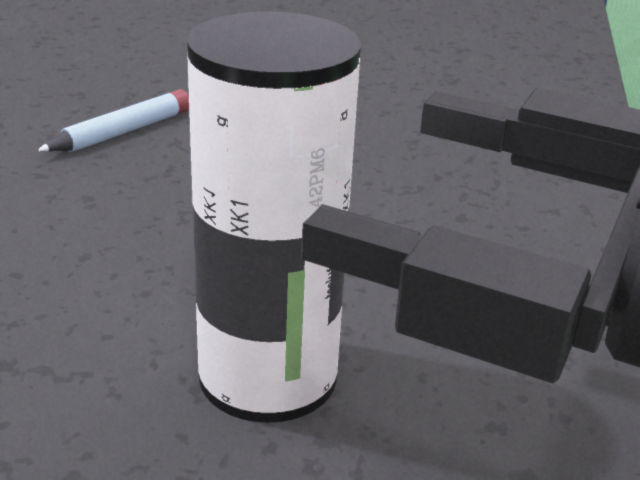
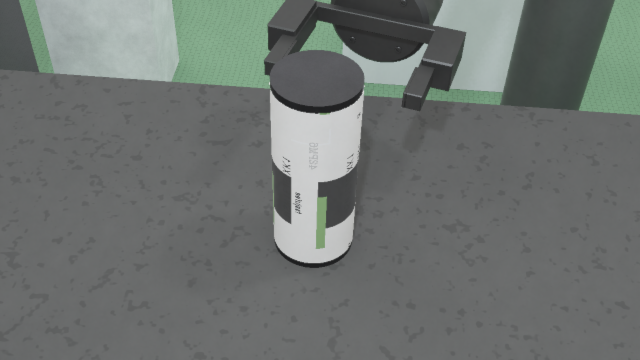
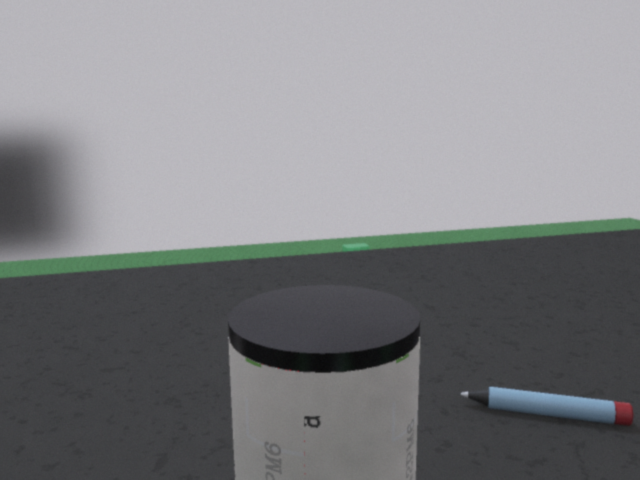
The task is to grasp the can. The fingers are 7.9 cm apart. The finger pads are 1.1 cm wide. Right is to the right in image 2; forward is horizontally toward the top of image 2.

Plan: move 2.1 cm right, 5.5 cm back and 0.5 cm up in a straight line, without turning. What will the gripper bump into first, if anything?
The can
